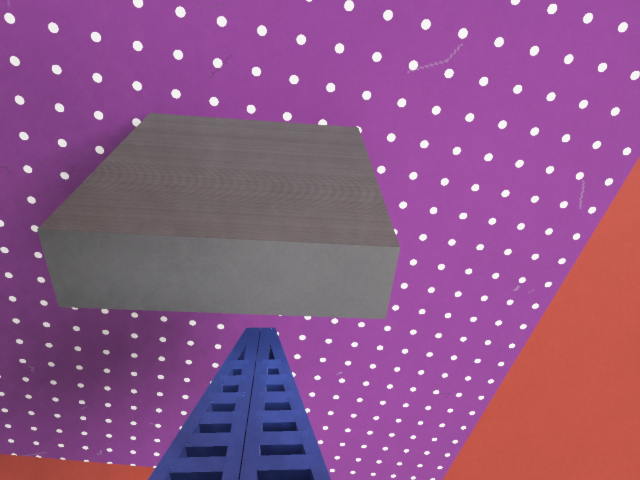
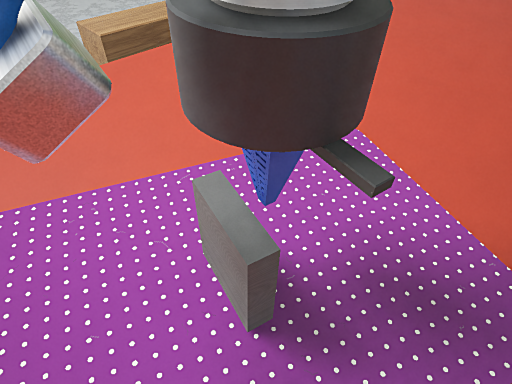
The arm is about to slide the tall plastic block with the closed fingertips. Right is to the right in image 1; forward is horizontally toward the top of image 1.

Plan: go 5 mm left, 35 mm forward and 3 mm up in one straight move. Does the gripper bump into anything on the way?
Yes
